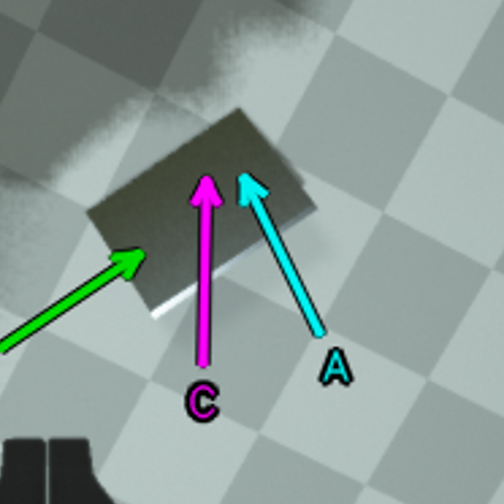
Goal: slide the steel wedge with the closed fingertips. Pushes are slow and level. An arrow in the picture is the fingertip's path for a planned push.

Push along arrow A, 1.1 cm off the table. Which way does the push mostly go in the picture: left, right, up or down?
up

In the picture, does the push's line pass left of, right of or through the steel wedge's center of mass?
Right of it

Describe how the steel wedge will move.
It slides, and turns counterclockwise by about 40° (seen from above).
